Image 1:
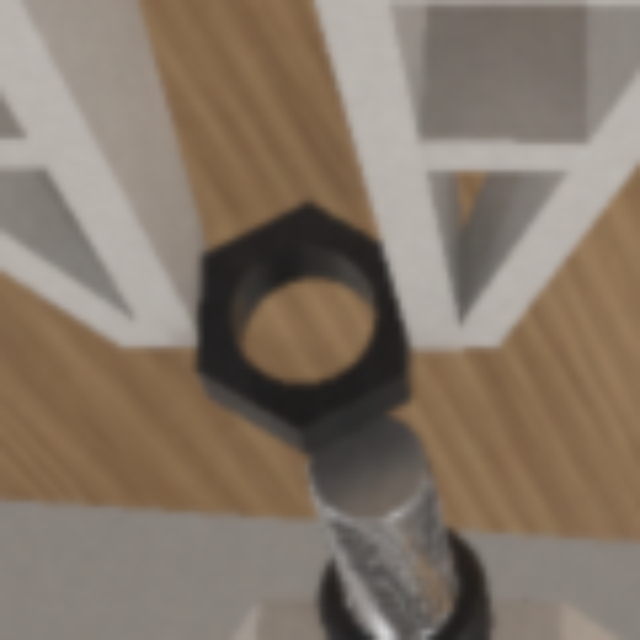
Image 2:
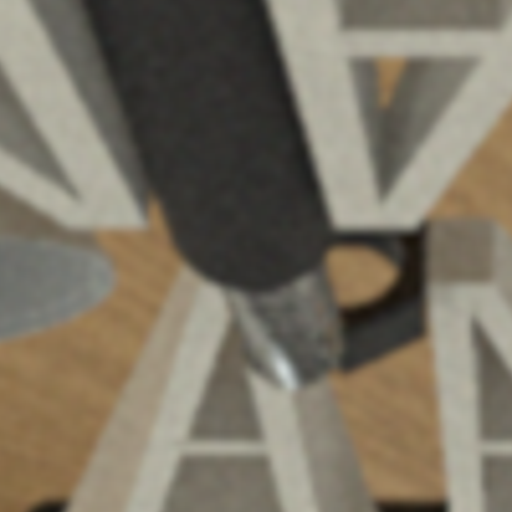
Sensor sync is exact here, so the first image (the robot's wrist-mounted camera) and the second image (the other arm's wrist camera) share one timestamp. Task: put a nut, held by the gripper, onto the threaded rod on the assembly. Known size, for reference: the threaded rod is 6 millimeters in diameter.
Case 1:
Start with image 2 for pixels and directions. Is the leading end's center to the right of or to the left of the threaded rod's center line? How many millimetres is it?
Right, 4.2 mm
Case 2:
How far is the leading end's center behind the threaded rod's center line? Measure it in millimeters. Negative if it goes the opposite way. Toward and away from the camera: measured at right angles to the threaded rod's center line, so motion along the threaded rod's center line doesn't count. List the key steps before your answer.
Image 2: leading end at [346, 255], threaded rod at [294, 343]
Image 1: leading end at [313, 345], threaded rod at [368, 466]
Let g be the gap along the axis, d the offset away from image 2's camera, and s the offset to the right in image 2
s ≈ 4.2 mm
In image 2 it looks -4.2 mm out along the axis: 0.35 g - 0.93 d + 0.04 s = -4.2
In image 1 it looks 6.3 mm out along the axis: 0.36 g + 0.8 d + 0.48 s = 6.3
Solving: g = 0.8 mm, d = 5.0 mm
=> 5.0
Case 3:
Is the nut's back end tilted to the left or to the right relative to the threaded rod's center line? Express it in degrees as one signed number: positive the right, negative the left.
-3
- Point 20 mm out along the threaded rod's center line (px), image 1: [321, 293]
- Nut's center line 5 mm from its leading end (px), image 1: [303, 314]
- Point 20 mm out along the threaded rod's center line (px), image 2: [323, 447]
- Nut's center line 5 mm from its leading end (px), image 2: [349, 293]
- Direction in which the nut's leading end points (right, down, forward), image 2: [0.03, -0.47, -0.88]
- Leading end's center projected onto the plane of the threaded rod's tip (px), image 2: [345, 250]
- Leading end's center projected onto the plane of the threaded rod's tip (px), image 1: [314, 351]
